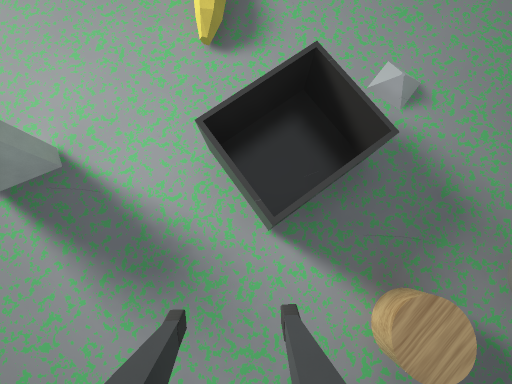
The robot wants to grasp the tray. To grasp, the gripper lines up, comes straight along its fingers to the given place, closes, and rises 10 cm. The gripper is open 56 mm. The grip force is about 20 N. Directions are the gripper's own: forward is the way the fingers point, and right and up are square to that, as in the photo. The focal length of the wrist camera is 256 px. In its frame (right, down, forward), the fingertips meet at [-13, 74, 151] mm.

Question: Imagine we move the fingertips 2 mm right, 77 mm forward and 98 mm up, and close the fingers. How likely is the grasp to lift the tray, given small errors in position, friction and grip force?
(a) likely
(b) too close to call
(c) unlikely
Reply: a
